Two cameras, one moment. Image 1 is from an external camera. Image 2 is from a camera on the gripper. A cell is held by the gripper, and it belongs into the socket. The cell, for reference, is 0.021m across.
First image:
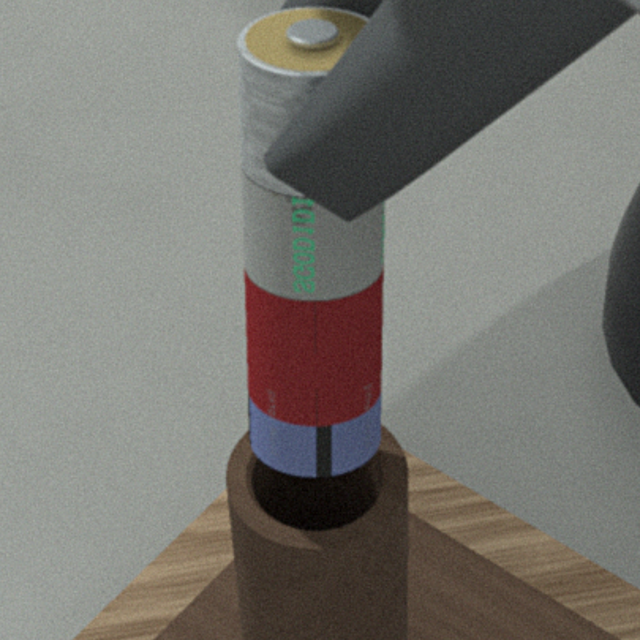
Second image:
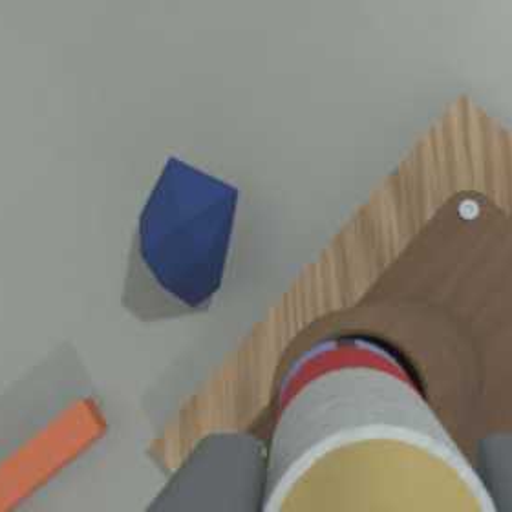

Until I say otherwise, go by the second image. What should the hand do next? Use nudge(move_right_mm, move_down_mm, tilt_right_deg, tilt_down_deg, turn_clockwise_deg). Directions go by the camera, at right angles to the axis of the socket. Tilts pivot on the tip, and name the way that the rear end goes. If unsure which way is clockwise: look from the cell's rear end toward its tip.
nudge(0.0, 0.0, -14, -3, 0)
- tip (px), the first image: (315, 438)
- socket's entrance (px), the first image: (317, 474)
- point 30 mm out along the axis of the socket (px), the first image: (311, 353)
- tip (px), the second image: (346, 412)
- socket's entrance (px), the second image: (358, 405)
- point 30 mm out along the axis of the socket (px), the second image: (316, 431)
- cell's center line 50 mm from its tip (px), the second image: (366, 499)
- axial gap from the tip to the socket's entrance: 9.6 mm
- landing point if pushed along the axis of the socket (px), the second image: (358, 405)
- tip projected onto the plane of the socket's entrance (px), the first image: (316, 474)
